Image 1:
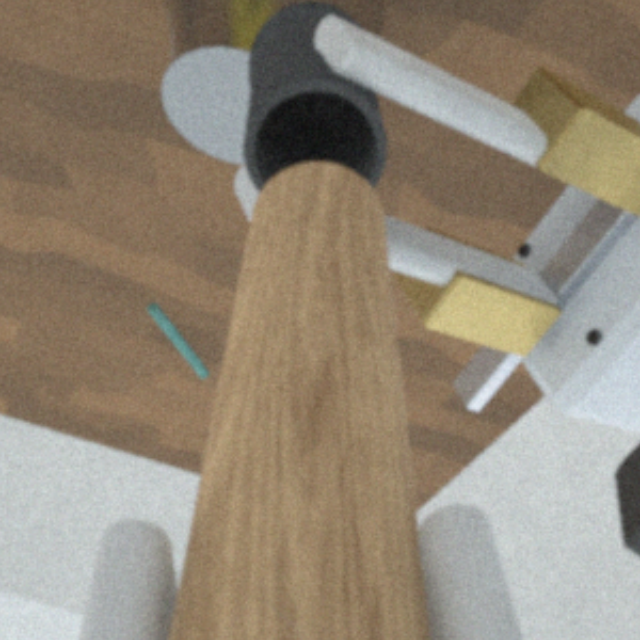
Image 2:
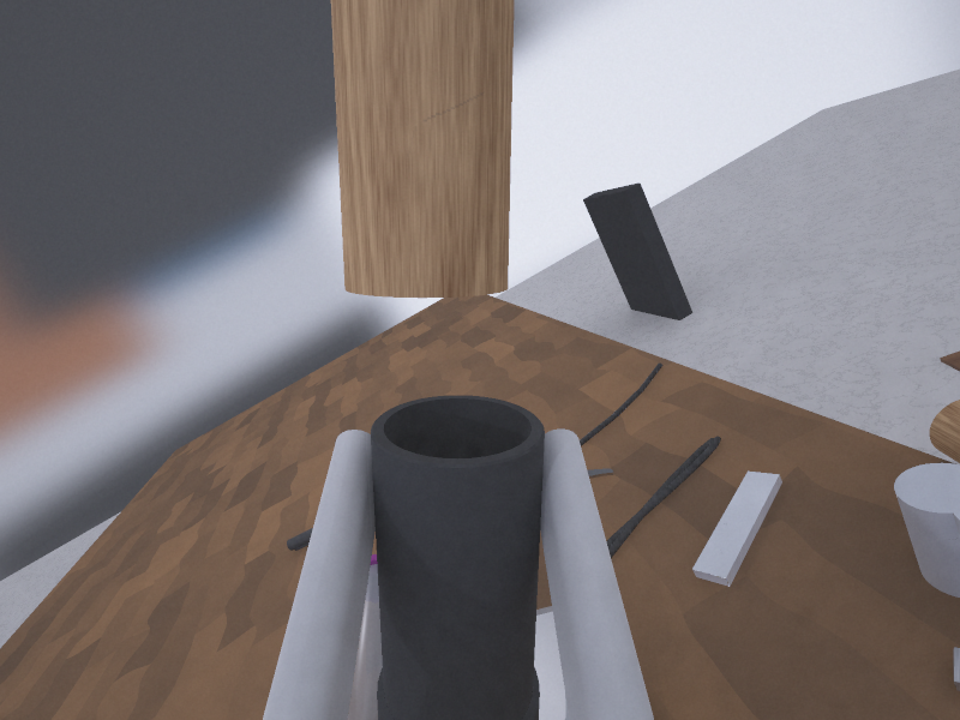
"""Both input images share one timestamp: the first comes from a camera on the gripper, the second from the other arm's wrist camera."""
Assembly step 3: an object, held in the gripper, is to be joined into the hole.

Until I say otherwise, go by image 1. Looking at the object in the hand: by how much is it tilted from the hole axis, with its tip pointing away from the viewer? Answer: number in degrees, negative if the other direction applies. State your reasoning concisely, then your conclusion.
Tip at (317, 226)
50 mm back along its center line: (312, 352)
If it were straight, that would be at (324, 358)
The difference has a component of 6.8 px toward the viewer
At about 5.26 px/mm, that's 6.8 / 5.26 = 1.3 mm
Its tail end leans asin(1.3 / 50) = 1° that way, so its tip points away from the viewer
Answer: 1
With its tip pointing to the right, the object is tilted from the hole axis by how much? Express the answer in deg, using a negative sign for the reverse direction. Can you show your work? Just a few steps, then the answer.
Tip at (317, 226)
50 mm back along its center line: (312, 352)
If it were straight, that would be at (324, 358)
The difference has a component of 11.1 px to the left
At about 6.25 px/mm, that's 11.1 / 6.25 = 1.8 mm
Its tail end leans asin(1.8 / 50) = 2° that way, so its tip points to the right
Answer: 2
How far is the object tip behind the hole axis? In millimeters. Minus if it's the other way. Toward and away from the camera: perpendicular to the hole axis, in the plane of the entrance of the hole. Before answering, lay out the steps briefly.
Image 1: tip at (317, 226), hole at (315, 152)
Image 2: tip at (427, 287), hole at (457, 424)
Let g be the gap along the axis, d the offset away from image 1's camera, and s the offset to the right in image 1
s ≈ -0.2 mm
In image 1 it looks 14.8 mm out along the axis: 0.35 g + 0.94 d = 14.8
In image 2 it looks 23.1 mm out along the axis: 0.92 g - 0.21 d - 0.34 s = 23.1
Solving: g = 26.4 mm, d = 5.9 mm
Answer: 5.9
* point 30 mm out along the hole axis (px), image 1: (318, 206)
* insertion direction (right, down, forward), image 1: [-0.01, -0.55, 0.83]
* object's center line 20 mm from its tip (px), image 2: (425, 163)
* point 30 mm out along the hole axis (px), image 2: (457, 264)
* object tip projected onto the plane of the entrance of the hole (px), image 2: (429, 431)
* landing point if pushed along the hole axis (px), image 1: (315, 177)
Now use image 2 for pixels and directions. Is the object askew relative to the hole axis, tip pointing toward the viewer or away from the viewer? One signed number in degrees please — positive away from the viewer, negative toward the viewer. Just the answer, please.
-3
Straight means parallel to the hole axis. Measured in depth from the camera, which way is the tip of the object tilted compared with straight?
Toward the camera
